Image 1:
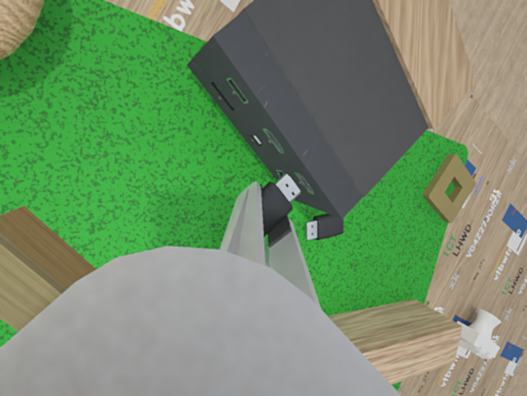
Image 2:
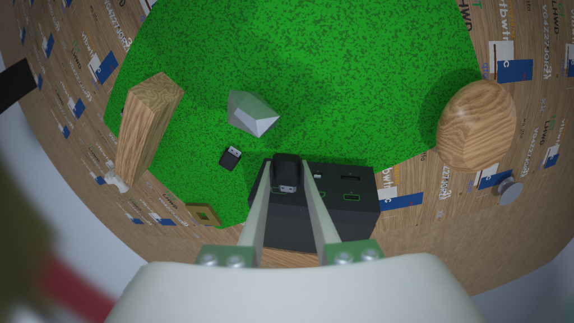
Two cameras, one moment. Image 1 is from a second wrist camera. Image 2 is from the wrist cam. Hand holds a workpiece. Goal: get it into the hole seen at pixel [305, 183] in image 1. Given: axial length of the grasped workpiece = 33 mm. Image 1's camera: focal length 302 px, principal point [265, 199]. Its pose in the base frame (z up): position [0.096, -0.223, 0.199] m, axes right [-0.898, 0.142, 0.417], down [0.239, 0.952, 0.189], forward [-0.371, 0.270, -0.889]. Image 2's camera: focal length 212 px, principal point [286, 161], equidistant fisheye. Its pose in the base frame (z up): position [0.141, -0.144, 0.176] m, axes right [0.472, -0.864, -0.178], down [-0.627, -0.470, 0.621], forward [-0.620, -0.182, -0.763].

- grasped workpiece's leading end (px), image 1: [293, 183]
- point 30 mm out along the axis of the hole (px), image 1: [268, 221]
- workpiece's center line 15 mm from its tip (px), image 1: [273, 202]
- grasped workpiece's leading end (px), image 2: [287, 190]
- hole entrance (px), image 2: [279, 190]
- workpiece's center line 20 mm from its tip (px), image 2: [286, 171]
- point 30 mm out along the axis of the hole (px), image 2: [276, 163]
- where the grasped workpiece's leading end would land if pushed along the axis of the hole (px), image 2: [287, 196]
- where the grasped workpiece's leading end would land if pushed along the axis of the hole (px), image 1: [302, 174]
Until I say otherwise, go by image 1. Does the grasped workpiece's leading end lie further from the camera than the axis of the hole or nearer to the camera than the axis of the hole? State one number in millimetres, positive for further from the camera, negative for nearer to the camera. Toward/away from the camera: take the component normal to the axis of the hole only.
-8
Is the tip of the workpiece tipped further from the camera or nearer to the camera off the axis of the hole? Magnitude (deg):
0.3° nearer
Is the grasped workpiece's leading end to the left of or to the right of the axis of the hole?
left
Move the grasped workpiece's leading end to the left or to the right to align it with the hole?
right
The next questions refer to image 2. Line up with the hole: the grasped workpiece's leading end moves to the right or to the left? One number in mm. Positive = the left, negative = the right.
7
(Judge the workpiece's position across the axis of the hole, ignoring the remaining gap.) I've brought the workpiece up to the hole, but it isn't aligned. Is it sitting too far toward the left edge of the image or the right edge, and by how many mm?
The right edge, 7 mm
